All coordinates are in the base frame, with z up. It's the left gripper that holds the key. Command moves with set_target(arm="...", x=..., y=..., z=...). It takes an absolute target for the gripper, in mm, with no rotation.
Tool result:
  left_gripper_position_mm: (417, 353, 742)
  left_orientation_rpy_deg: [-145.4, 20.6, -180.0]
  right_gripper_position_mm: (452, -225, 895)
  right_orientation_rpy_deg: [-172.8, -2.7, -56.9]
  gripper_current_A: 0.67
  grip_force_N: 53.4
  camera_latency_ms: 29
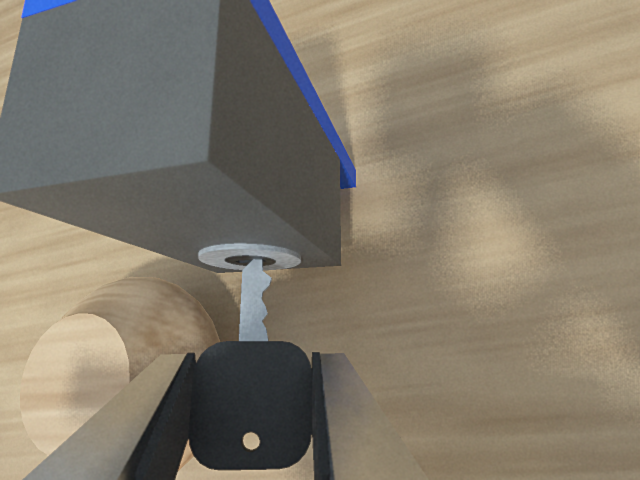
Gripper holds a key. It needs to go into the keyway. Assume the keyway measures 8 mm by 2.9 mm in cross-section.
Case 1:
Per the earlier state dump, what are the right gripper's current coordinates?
(452, -225, 895)
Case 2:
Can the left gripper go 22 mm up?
set_target(arm="left", x=417, y=353, z=764)
